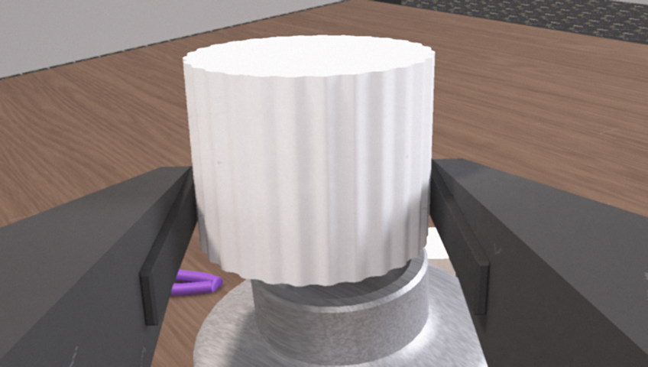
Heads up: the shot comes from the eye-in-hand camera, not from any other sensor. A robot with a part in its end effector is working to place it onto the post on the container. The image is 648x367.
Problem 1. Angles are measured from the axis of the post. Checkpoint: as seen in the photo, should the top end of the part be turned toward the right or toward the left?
left

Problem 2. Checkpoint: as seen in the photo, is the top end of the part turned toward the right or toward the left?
right

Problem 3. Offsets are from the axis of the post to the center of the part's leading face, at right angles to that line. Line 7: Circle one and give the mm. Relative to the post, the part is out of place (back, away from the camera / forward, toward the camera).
Forward, toward the camera, 4 mm

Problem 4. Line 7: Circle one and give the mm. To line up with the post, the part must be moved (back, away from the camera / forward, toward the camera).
Back, away from the camera, 4 mm

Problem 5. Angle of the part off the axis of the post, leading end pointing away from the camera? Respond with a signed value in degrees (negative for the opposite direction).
-5

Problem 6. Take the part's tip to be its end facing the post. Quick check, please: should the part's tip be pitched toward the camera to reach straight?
No

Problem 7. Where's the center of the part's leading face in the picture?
x=314, y=231

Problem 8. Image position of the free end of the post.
x=337, y=256

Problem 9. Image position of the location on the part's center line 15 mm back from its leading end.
x=311, y=142

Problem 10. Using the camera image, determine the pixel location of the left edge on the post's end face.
x=252, y=263

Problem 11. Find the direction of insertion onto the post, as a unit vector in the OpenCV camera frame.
[0.08, 0.90, 0.43]

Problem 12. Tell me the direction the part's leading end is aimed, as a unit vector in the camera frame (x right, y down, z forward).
[0.02, 0.94, 0.34]

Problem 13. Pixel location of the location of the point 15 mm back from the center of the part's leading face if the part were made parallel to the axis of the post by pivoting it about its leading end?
x=305, y=146

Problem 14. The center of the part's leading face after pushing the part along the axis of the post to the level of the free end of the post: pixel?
x=317, y=269

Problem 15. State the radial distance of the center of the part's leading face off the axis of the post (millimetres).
5
